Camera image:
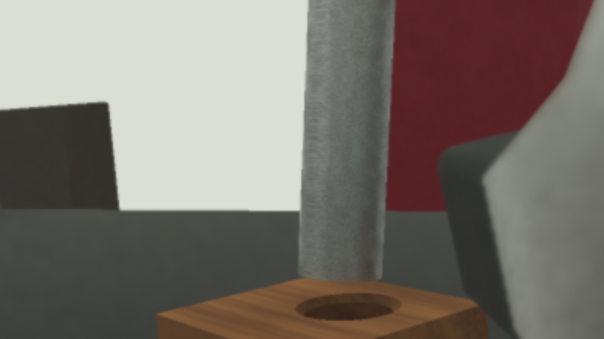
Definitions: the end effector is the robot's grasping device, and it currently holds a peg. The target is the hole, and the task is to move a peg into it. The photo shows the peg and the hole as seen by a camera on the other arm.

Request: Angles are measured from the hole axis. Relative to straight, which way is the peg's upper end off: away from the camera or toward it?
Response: Its upper end is off away from the camera.
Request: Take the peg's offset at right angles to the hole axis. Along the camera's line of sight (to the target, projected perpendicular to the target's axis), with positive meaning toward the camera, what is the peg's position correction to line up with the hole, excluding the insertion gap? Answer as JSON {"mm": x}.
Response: {"mm": 4.7}
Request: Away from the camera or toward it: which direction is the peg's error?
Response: Away from the camera.
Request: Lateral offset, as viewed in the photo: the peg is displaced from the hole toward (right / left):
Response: Left
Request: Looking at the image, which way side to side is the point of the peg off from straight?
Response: Left
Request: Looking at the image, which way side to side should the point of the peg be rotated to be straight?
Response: Right
